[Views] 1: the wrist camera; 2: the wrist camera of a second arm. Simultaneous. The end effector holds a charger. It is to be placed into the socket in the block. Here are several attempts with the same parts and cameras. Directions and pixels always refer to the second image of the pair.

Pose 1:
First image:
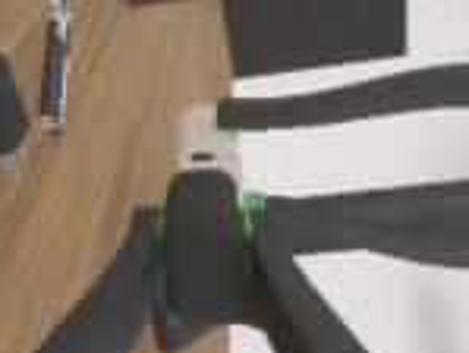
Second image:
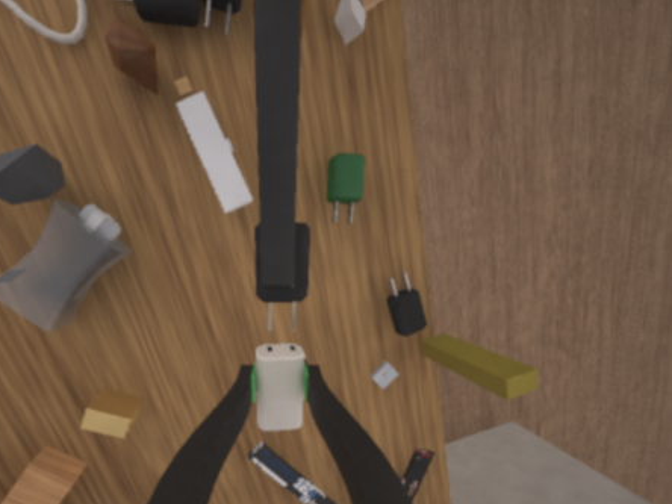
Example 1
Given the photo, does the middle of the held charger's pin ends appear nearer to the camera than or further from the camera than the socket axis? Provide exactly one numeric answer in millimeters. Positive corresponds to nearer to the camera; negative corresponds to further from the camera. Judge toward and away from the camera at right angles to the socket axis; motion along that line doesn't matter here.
0.4
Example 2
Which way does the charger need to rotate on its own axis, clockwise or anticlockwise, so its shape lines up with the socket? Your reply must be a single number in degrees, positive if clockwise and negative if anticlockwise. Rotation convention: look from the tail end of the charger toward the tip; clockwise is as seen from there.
0
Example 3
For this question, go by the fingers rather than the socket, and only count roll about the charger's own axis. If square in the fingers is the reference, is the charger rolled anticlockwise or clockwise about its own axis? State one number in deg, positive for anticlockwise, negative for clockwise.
7
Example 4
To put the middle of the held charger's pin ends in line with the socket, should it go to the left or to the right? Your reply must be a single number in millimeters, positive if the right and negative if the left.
0.0
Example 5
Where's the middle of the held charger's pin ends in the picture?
(281, 329)

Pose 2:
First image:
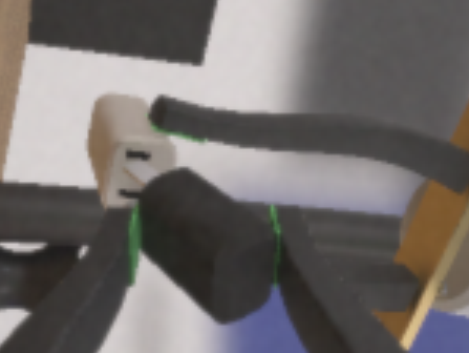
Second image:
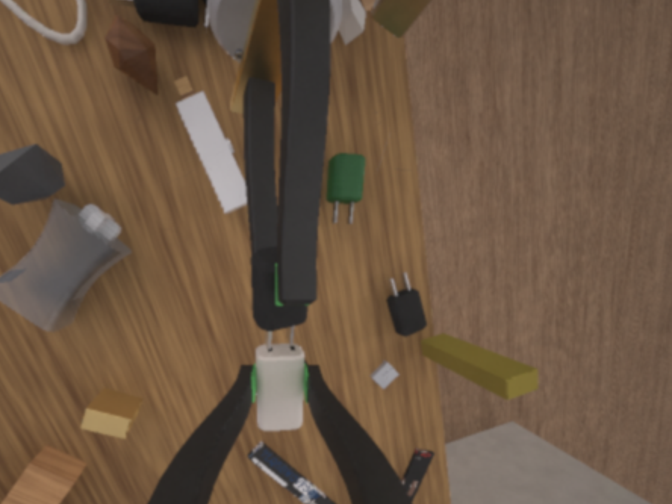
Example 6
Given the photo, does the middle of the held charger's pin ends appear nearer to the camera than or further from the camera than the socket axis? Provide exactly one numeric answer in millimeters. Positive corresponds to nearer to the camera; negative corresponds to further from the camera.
-0.7
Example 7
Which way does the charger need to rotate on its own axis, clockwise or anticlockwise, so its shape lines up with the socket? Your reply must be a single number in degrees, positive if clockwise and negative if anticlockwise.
16
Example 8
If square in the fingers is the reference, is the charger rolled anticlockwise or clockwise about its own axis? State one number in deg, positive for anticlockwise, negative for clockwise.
0
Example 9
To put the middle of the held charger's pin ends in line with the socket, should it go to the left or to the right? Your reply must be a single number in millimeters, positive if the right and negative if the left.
1.5
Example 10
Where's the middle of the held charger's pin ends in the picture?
(278, 343)

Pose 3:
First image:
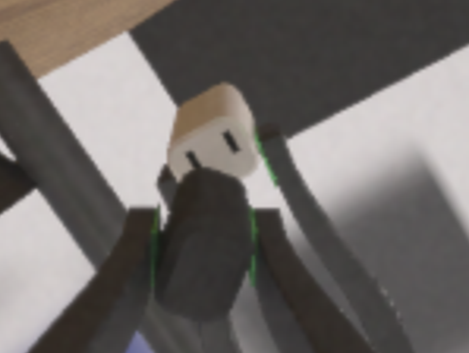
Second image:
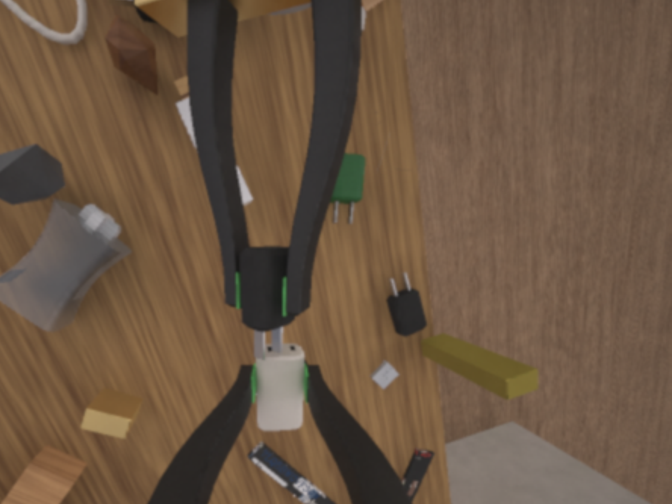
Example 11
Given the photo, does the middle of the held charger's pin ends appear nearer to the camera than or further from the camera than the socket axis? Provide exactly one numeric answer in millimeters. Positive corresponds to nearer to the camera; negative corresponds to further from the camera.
9.9
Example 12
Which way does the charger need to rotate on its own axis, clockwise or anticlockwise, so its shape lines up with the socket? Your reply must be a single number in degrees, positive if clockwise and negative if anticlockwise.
40
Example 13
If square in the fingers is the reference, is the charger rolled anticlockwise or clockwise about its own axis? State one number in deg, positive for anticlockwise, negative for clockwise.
-19
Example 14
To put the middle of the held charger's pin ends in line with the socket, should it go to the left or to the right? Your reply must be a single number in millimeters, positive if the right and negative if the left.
6.9
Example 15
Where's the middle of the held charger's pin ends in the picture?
(268, 355)

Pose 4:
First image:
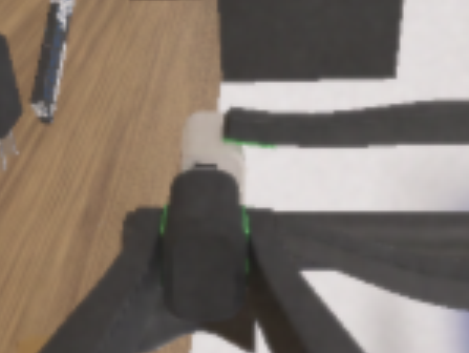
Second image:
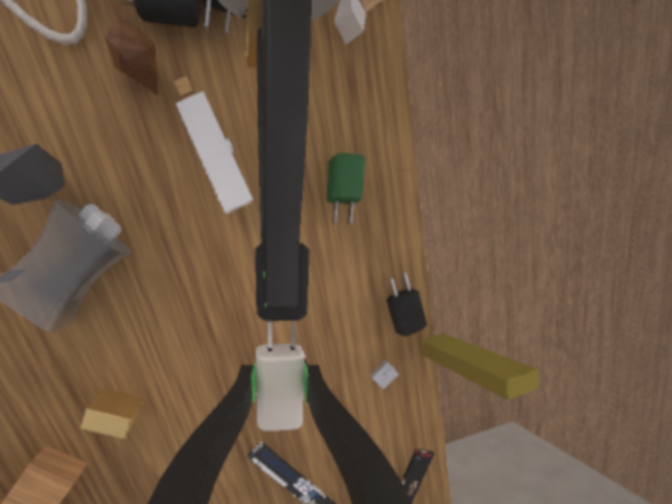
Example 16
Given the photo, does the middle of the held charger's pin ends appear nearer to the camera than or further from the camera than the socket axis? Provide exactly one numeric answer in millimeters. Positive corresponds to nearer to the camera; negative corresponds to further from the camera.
0.0
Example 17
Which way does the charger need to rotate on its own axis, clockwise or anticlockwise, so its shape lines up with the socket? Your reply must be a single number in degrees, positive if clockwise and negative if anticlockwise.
0
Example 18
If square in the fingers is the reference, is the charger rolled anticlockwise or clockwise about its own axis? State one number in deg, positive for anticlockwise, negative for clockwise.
0
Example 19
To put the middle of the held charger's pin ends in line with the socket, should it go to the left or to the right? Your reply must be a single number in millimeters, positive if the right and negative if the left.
0.0
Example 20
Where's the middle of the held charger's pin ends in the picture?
(281, 345)

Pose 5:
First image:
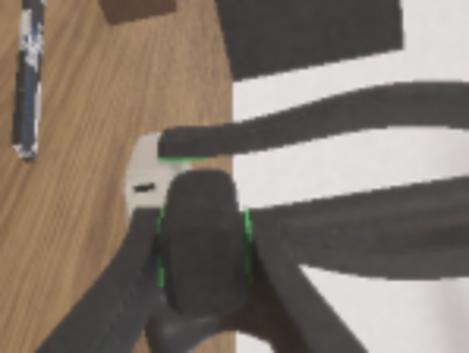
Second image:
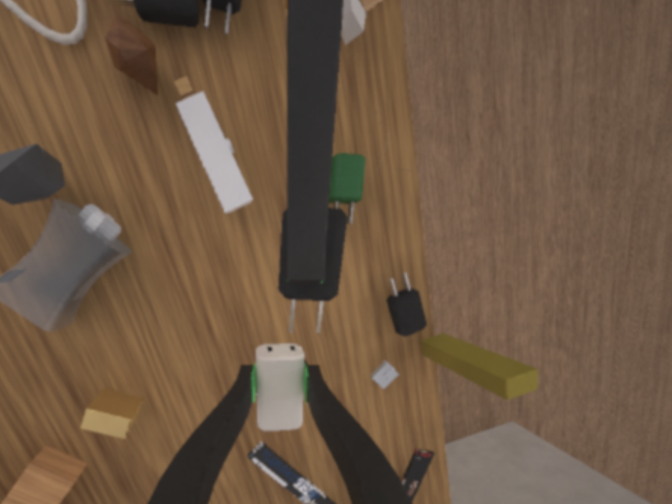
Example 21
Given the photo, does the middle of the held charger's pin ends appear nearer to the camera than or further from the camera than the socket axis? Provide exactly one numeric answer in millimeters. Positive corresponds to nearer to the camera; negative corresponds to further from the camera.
19.5
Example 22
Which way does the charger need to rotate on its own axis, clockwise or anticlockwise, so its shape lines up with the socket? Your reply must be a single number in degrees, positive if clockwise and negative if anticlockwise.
-3
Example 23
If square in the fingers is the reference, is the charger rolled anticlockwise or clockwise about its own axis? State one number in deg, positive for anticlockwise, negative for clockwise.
7
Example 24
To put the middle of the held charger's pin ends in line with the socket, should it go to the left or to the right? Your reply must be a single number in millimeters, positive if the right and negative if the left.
-11.4
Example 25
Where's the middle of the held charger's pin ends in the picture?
(303, 331)
